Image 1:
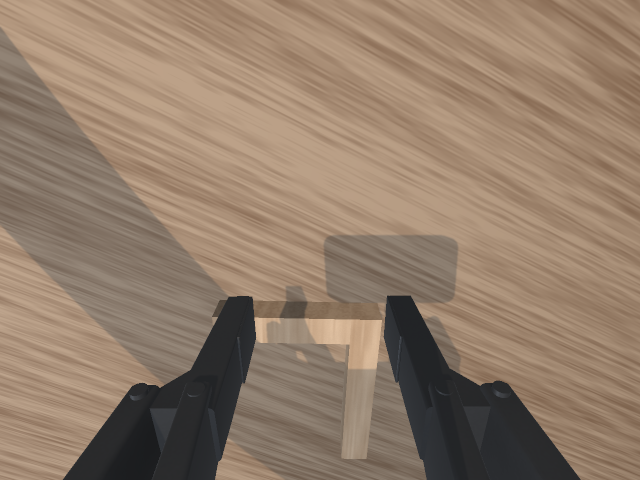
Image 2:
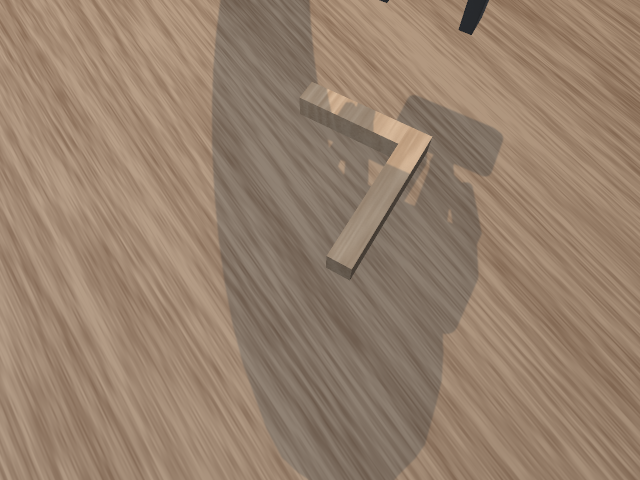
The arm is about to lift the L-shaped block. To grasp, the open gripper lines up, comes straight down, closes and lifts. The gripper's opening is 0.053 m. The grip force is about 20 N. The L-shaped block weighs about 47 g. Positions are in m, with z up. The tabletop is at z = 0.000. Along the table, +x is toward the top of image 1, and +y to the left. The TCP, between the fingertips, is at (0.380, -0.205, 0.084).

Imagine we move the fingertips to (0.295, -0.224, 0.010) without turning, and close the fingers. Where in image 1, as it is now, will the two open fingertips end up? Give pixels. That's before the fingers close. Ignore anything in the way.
(309, 358) and (386, 357)

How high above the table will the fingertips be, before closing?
0.010 m

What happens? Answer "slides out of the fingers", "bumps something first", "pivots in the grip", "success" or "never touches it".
success
